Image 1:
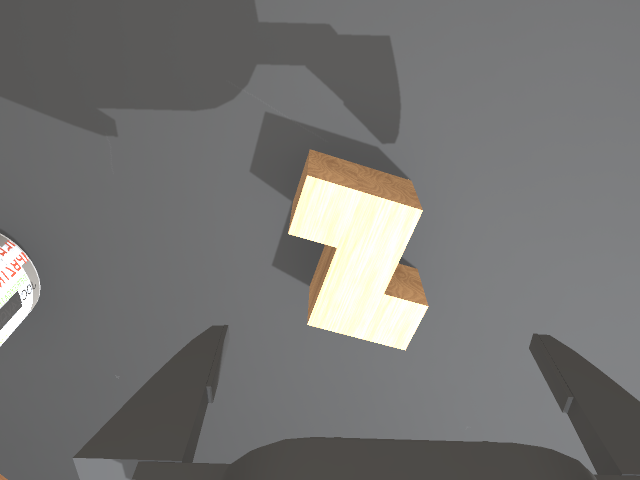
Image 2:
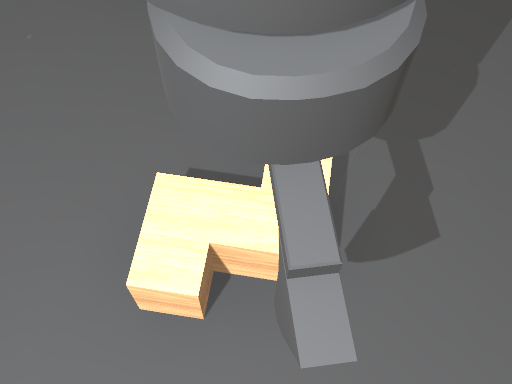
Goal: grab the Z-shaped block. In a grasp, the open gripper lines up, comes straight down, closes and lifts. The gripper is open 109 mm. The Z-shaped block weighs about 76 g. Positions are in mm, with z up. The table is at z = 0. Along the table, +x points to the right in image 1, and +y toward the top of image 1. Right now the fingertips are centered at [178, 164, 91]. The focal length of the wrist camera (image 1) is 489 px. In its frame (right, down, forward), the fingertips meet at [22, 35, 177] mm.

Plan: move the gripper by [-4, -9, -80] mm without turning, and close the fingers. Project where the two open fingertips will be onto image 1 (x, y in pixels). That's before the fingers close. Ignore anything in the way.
[251, 243] and [464, 249]

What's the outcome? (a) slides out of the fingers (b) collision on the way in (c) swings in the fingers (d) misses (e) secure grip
e

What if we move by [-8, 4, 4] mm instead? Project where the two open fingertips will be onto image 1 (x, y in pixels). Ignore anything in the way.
[203, 331] and [513, 340]

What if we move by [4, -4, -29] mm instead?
[253, 294] and [514, 301]

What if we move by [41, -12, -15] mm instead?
[341, 331] and [614, 339]
